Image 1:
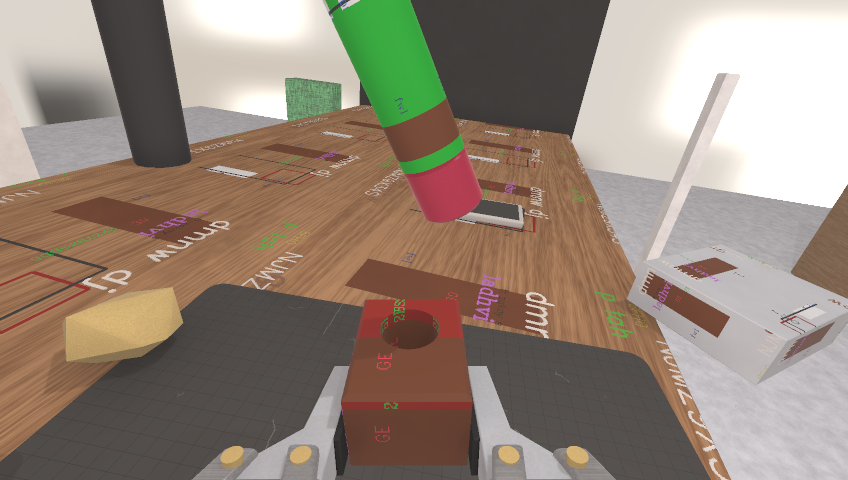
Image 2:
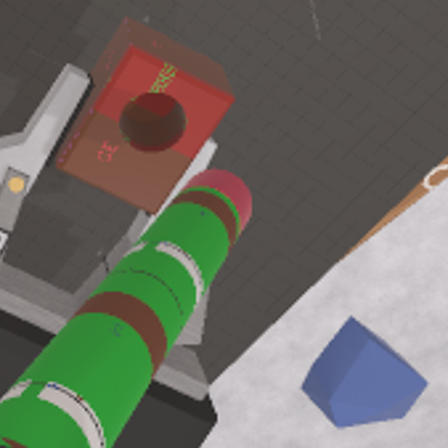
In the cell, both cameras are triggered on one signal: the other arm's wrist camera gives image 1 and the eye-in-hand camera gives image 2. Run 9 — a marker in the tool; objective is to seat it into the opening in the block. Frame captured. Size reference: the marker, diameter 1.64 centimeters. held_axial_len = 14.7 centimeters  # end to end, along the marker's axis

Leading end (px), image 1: (454, 207)
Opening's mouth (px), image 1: (409, 328)
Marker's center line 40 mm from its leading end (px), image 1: (388, 51)
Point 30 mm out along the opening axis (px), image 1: (407, 239)
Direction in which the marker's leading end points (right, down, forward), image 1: [0.39, 0.81, 0.44]
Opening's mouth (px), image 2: (152, 122)
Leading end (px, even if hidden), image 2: (217, 201)
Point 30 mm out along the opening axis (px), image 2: (162, 174)
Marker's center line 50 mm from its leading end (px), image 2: (159, 281)
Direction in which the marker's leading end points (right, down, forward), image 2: [0.43, -0.24, 0.87]
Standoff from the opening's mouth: 37.7 mm
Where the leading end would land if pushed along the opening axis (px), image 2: (198, 132)
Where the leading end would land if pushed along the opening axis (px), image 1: (449, 320)
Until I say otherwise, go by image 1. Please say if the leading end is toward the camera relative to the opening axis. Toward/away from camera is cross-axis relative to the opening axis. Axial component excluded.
No
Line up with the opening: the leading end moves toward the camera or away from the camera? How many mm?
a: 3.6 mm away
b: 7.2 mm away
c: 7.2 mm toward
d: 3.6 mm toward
d
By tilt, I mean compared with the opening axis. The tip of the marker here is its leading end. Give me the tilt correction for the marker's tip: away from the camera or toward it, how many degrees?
Toward the camera, 2°
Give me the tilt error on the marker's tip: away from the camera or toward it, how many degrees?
Away from the camera, 2°
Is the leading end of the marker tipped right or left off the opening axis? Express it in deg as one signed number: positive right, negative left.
23
